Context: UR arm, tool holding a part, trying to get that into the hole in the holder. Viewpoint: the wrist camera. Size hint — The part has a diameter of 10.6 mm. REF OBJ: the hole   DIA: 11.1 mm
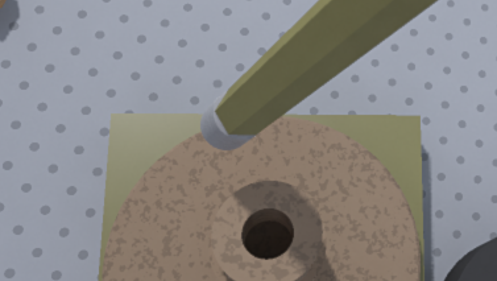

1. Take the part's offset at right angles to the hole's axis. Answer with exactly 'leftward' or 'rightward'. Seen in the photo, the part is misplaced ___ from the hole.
leftward
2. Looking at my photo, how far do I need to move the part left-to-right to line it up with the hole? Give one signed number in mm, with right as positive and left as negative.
+10 mm
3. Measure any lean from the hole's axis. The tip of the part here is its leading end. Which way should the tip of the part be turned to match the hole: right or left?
Right
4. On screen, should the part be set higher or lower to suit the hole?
lower
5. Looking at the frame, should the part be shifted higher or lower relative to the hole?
Lower
